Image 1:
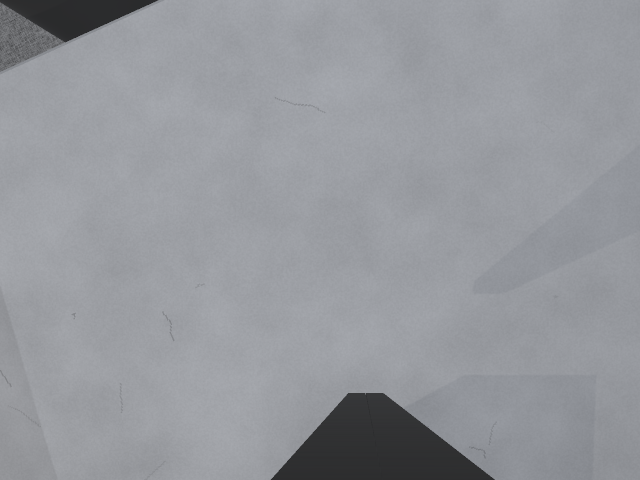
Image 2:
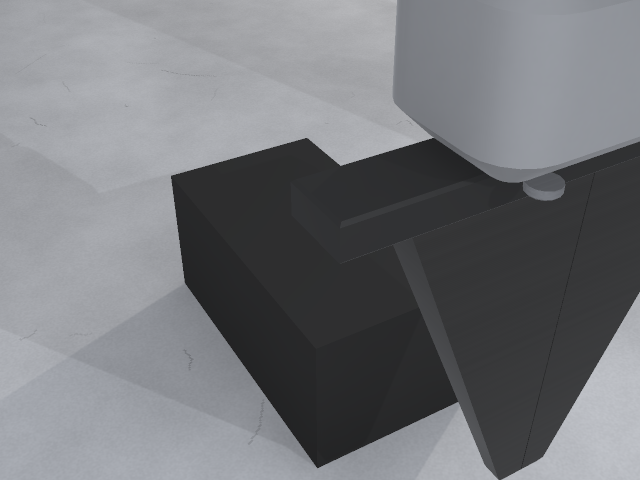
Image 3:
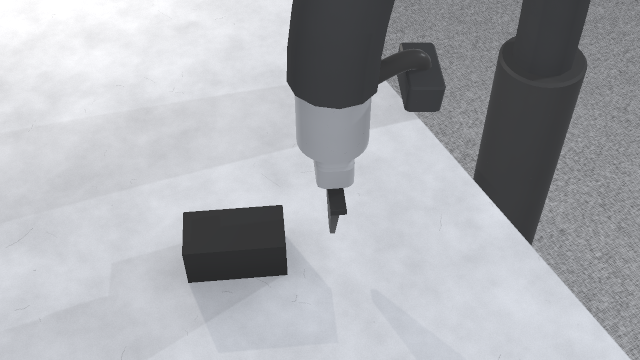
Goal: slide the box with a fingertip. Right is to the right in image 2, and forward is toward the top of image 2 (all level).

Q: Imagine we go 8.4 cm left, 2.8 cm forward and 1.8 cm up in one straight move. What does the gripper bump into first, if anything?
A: Nothing
